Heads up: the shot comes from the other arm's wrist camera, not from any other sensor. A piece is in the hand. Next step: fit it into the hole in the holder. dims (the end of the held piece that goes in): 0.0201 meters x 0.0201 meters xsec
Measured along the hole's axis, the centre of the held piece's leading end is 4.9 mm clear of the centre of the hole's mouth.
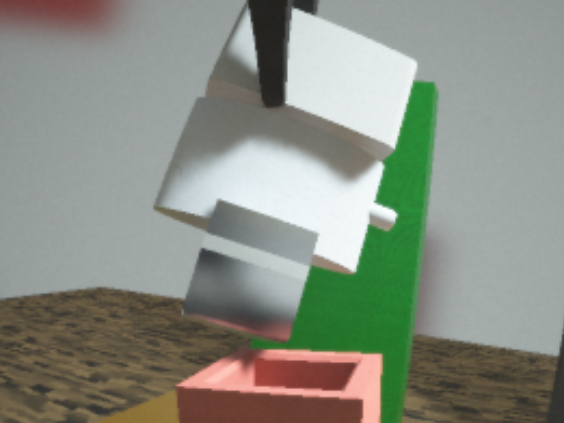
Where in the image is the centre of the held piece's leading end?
(229, 329)
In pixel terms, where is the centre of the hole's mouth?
(289, 368)
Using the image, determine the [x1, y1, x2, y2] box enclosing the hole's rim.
[210, 353, 357, 389]
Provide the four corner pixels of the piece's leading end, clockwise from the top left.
(183, 313), (284, 343), (266, 342), (182, 317)
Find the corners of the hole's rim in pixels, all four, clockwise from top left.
(210, 380), (253, 353), (357, 358), (338, 389)
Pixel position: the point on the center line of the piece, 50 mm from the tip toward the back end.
(300, 109)
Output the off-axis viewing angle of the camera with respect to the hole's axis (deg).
76 degrees
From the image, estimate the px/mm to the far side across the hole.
1.5
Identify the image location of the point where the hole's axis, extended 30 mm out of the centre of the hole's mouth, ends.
(288, 193)
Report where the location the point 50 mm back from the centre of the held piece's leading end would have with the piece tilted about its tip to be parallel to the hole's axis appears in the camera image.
(230, 78)
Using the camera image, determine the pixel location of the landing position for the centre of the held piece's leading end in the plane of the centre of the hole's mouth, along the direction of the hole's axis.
(229, 353)
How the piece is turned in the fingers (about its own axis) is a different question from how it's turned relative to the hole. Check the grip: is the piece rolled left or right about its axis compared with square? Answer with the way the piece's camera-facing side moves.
right
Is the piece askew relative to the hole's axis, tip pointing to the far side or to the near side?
near side
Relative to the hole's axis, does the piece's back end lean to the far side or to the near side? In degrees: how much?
far side, 13 degrees
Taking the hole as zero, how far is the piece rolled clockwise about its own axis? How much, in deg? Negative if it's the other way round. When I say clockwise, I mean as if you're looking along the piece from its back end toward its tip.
-27
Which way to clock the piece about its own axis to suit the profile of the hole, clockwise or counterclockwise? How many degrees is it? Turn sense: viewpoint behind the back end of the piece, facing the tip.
clockwise, 27 degrees
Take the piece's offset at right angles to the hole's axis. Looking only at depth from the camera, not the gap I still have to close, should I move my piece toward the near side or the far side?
Toward the near side.
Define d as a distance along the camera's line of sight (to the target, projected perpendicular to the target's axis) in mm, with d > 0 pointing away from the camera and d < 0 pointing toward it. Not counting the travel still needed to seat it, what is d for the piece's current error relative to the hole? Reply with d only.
14
